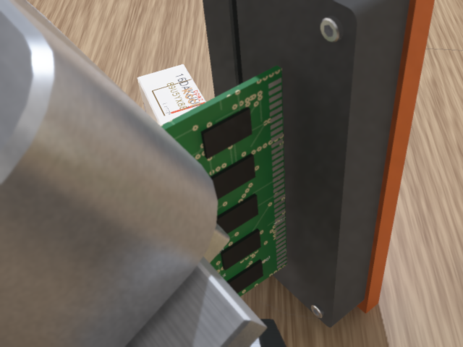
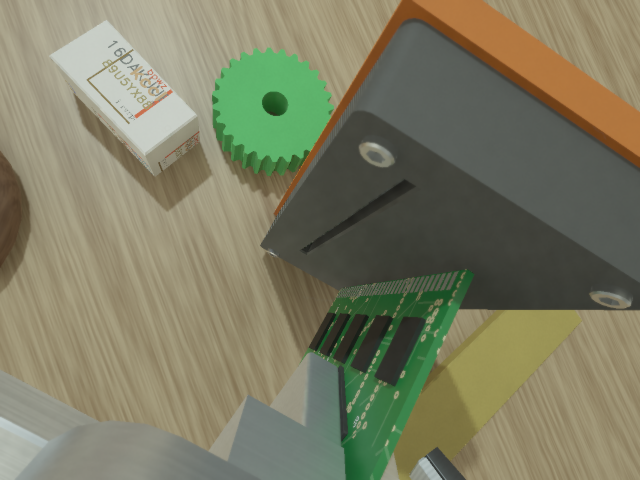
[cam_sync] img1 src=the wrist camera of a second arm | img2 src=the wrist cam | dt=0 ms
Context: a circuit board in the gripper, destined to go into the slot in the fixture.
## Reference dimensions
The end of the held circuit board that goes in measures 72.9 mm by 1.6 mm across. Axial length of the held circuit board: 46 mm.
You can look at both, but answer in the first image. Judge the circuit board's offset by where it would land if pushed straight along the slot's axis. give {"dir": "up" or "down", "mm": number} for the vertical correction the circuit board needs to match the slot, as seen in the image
{"dir": "up", "mm": 20.5}
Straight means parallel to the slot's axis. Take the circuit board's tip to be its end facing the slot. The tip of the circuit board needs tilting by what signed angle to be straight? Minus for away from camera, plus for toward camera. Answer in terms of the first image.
-2°
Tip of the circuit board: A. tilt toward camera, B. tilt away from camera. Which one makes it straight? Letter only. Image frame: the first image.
B
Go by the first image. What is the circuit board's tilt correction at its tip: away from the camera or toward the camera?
The tip needs 2° away from the camera.
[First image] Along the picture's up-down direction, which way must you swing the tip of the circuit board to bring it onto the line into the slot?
Upward
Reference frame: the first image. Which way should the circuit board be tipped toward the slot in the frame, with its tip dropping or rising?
rising
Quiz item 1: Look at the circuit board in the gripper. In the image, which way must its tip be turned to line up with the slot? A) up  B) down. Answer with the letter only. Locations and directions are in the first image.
A
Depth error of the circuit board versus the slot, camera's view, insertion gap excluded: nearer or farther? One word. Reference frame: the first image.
nearer
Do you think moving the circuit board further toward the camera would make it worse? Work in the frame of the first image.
Yes
